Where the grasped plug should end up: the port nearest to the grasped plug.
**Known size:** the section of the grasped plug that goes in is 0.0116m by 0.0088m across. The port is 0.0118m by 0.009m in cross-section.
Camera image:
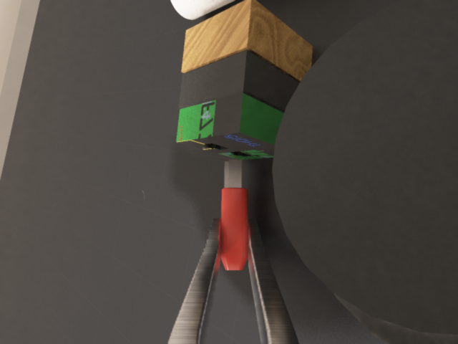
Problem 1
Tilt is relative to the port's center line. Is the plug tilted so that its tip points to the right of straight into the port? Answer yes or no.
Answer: no

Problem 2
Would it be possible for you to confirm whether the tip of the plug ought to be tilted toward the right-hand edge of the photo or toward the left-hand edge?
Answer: It ought to be tilted toward the right-hand edge.

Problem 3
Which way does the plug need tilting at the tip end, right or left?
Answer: Right

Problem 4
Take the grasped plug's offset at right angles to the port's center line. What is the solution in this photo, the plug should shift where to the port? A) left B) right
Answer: B

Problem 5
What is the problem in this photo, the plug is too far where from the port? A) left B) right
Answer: A

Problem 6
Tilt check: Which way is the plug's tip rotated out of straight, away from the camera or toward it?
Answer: The tip is rotated 4° away from the camera.

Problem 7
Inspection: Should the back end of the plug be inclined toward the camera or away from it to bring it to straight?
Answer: The back end should be inclined 4° away from the camera.

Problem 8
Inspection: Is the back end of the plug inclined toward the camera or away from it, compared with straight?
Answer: The back end is inclined 4° toward the camera.
